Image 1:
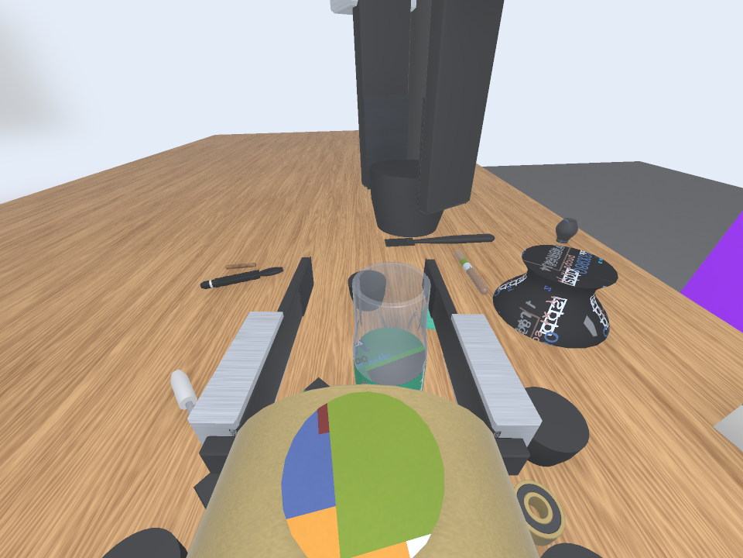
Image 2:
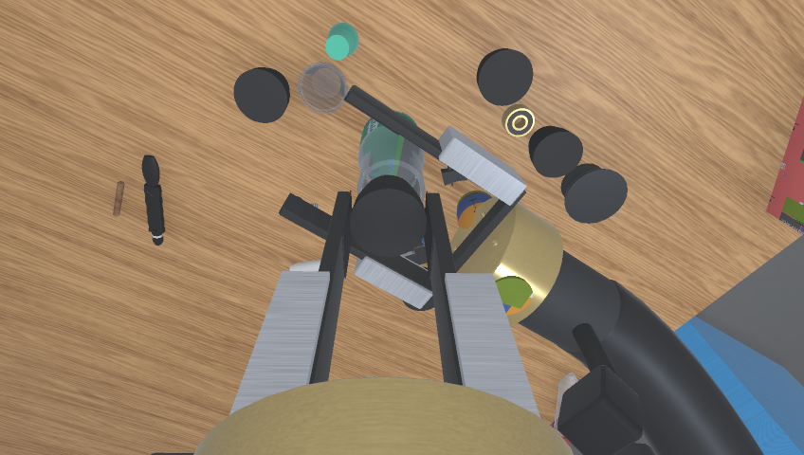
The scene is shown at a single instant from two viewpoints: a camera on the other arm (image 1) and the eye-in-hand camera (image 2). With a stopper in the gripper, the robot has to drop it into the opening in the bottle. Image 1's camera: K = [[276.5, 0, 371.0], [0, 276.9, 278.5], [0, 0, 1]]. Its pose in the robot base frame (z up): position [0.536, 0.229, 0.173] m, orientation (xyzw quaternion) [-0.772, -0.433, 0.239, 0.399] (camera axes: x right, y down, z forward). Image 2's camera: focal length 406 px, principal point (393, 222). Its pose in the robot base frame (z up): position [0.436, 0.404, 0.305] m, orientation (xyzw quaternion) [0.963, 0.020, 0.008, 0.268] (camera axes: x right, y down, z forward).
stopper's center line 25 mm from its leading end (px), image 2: (388, 223)
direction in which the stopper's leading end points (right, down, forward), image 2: [-0.01, -0.48, 0.88]
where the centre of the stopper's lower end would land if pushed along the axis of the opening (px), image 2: (388, 177)
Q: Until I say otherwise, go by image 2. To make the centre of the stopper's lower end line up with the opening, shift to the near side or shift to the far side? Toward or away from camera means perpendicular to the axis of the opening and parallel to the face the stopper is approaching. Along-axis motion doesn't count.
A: far side
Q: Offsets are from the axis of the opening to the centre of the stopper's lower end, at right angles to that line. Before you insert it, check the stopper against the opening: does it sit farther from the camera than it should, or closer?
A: Closer
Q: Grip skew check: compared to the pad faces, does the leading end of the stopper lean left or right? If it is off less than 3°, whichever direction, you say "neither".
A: neither
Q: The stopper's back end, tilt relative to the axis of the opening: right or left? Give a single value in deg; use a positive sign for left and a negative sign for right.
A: 0
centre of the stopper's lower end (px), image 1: (406, 224)
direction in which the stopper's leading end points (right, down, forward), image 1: [-0.01, 0.83, 0.55]
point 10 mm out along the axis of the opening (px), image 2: (391, 199)
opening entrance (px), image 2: (391, 191)
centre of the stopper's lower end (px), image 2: (388, 200)
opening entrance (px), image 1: (391, 281)
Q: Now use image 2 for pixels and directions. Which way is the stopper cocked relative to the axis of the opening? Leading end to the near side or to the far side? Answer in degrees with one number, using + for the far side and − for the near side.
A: 2
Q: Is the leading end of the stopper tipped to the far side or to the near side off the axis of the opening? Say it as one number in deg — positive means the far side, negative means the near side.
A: 2
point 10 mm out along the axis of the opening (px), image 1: (391, 265)
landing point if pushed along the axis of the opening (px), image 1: (403, 274)
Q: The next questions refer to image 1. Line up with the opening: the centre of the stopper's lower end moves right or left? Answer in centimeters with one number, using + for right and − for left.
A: -0.7
